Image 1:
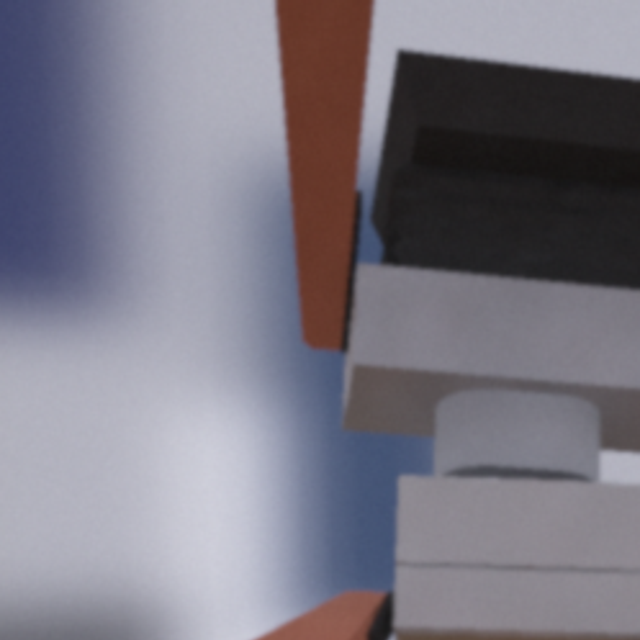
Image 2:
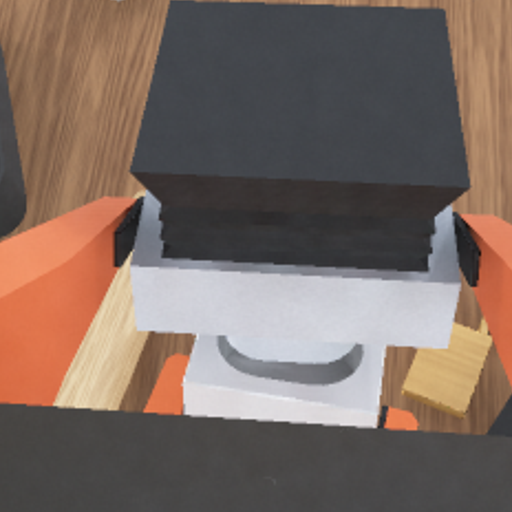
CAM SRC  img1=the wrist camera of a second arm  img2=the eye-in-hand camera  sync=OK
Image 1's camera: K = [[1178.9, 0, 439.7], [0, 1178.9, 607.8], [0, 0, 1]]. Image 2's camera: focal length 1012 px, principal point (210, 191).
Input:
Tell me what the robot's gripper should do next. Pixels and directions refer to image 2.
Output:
Turn the held fitting 7° clockwise, as seen from its back end. Then slide it straight in.
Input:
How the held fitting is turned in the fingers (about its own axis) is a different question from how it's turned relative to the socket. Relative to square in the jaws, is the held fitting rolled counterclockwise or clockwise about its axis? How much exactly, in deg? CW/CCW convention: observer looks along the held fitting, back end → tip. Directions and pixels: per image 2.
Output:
0°
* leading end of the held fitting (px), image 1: (517, 485)
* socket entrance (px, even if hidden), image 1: (516, 508)
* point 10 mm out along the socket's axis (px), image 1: (517, 449)
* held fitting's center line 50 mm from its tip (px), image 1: (519, 210)
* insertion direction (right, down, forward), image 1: [-0.02, 0.97, -0.24]
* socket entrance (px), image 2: (289, 342)
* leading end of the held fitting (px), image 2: (290, 329)
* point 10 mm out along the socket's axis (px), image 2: (291, 309)
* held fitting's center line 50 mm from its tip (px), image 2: (300, 130)
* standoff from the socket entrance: 3.9 mm
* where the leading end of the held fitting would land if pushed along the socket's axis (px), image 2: (289, 342)
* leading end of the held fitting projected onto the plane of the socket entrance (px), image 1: (516, 508)
